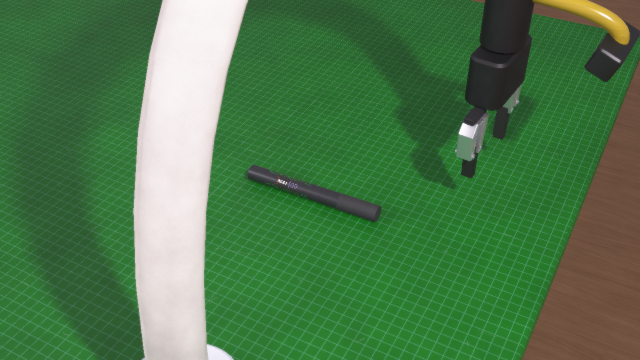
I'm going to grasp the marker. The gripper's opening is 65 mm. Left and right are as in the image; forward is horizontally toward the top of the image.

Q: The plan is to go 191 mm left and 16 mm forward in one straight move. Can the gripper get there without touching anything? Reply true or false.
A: true
